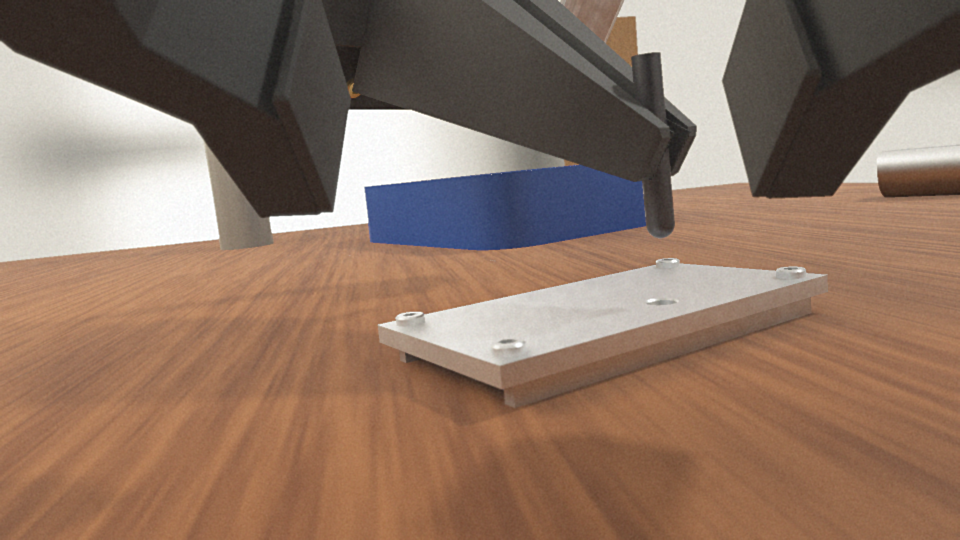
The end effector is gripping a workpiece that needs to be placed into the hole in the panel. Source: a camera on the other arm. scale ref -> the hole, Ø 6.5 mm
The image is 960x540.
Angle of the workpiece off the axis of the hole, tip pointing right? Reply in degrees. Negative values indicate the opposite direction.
1
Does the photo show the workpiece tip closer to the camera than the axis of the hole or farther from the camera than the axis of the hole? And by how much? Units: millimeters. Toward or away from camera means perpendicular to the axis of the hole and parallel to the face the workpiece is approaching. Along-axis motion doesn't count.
0 mm
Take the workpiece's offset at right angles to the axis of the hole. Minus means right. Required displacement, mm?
1 mm
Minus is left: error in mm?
1 mm
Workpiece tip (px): (661, 237)
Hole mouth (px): (661, 301)
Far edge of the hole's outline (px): (661, 298)
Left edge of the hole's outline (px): (646, 302)
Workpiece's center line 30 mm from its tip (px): (649, 92)
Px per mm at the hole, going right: 4.8
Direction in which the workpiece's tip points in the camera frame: [0.12, 0.98, 0.15]
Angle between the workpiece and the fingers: 58°
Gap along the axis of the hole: 14 mm
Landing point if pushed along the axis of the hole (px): (665, 301)
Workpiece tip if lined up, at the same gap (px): (657, 238)
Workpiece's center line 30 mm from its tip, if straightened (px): (652, 92)
